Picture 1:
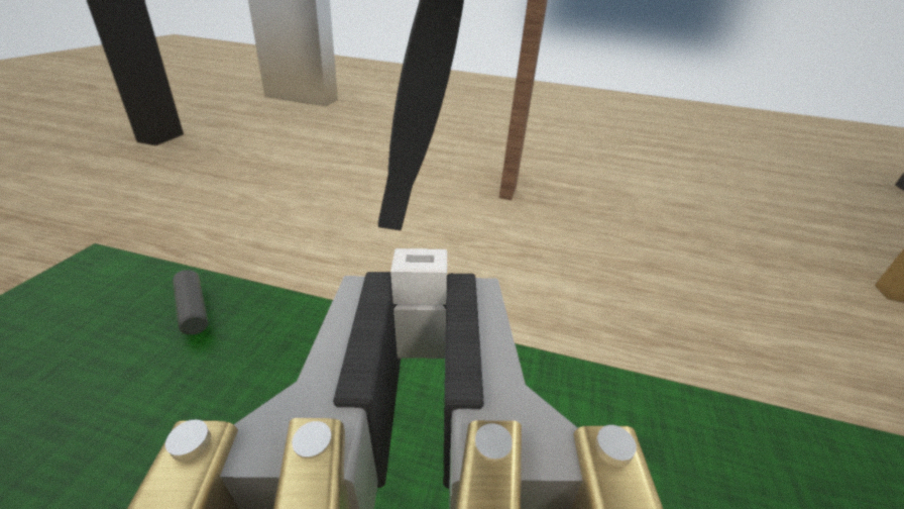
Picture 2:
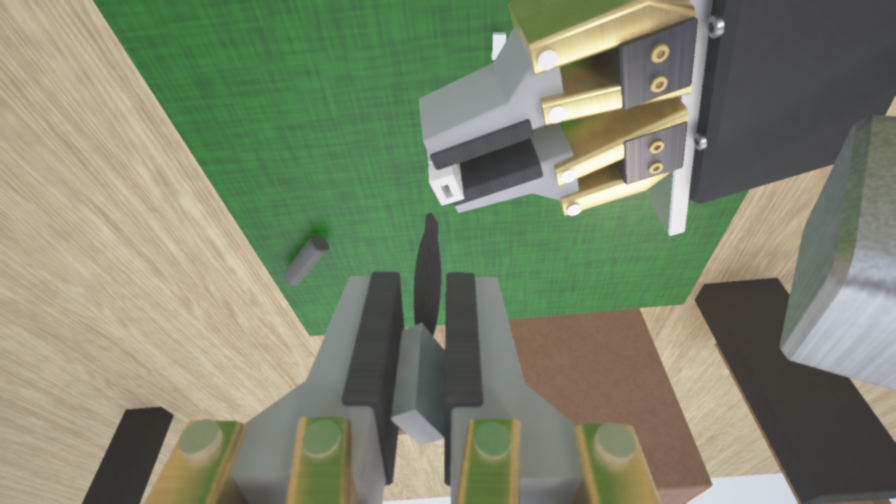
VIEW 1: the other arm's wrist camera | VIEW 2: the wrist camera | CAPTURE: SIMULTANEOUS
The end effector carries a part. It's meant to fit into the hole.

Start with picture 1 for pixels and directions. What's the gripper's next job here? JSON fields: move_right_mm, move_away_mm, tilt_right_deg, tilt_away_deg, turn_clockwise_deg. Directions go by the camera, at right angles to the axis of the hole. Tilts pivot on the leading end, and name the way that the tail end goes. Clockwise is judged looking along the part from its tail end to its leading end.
{"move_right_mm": 5.4, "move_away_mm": -7.8, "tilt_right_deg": -15, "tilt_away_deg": 3, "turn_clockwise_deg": 9}

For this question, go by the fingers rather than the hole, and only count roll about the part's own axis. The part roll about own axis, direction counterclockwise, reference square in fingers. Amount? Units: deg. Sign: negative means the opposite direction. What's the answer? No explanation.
29
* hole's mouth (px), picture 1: (419, 258)
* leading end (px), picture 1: (389, 226)
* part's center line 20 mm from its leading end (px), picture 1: (412, 128)
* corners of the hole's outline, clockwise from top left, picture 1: (406, 254), (434, 255), (433, 262), (405, 262)
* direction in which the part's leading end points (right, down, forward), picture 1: [-0.27, 0.78, 0.56]
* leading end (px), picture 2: (432, 218)
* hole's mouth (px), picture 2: (447, 191)
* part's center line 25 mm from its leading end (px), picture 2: (428, 271)
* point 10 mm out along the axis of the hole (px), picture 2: (449, 216)
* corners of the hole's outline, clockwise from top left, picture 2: (440, 186), (447, 184), (454, 196), (446, 199)
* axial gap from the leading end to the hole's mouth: 2.4 mm
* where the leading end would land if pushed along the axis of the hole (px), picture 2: (432, 212)
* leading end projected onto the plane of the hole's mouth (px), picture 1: (390, 237)

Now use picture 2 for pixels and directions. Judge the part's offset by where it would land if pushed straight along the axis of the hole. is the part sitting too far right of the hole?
no

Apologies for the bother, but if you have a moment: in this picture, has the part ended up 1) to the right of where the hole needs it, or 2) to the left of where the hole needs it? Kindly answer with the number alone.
2
